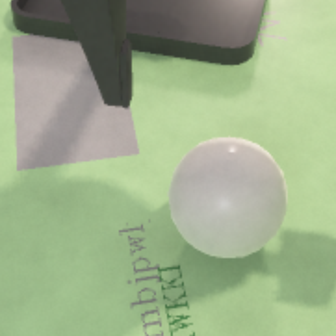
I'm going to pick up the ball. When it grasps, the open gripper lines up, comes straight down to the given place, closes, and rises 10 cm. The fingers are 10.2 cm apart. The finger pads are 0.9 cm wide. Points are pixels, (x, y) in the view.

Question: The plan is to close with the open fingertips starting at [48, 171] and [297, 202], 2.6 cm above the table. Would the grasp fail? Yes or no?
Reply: No
